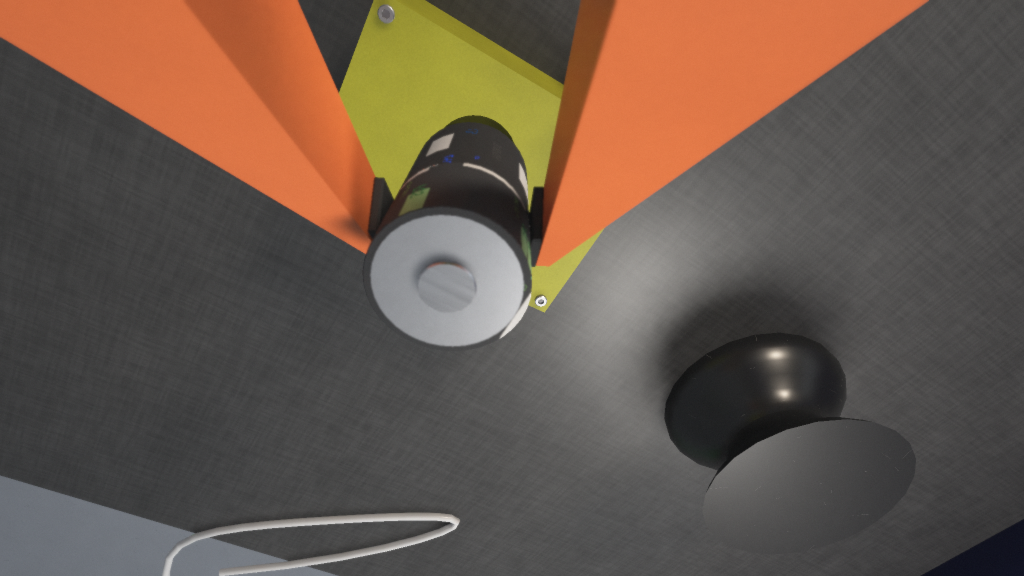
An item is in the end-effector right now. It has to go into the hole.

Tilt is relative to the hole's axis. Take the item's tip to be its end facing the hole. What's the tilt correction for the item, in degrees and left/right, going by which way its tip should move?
3° left
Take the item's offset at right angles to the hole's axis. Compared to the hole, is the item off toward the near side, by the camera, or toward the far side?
Toward the near side, 12.8 mm.
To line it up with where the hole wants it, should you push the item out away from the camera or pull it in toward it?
Push out
